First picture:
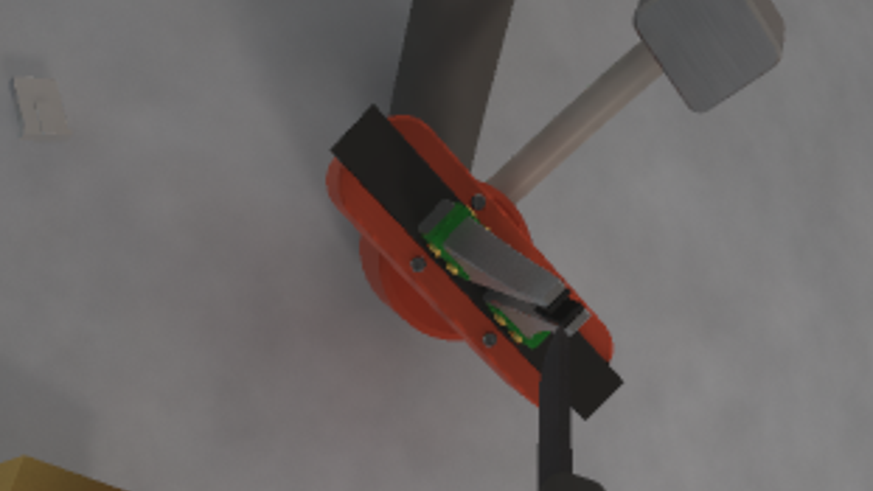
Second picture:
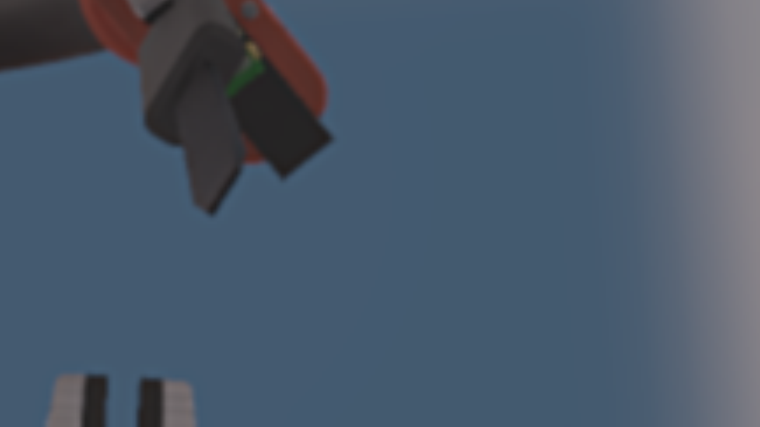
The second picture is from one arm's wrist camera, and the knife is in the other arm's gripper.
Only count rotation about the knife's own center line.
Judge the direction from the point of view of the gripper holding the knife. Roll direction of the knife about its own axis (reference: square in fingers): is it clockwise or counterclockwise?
Clockwise
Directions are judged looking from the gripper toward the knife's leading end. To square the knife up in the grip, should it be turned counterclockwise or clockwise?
Counterclockwise
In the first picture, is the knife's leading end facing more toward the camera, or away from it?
Away
